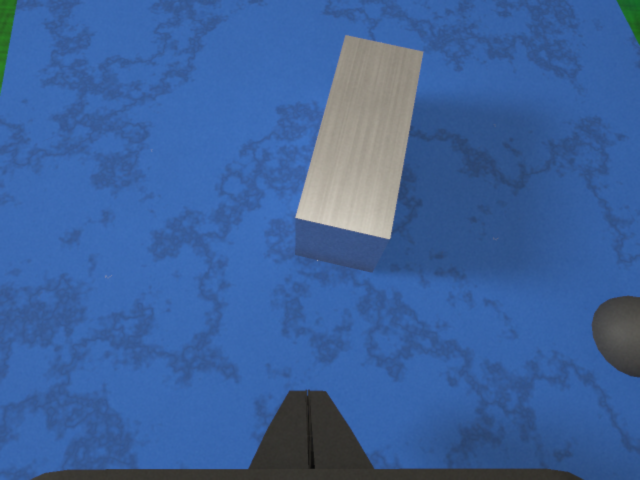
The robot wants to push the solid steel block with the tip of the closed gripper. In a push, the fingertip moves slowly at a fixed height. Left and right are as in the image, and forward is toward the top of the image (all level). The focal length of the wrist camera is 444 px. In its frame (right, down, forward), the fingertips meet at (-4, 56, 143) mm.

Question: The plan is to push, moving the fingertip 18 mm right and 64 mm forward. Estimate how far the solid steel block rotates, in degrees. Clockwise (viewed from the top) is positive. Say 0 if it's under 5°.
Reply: 0

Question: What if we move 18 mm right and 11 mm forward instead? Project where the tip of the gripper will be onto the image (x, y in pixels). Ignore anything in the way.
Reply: (360, 378)

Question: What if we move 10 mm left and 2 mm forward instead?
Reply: (277, 408)
